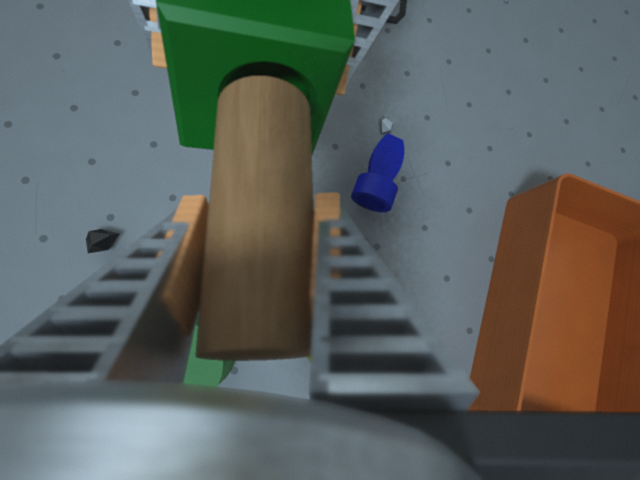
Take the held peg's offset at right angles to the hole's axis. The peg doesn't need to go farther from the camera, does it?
Yes, it does.
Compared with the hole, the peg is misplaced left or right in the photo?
Left
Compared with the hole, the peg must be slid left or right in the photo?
Right
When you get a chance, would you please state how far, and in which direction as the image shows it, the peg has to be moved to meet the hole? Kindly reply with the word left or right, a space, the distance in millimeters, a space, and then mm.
right 0.9 mm
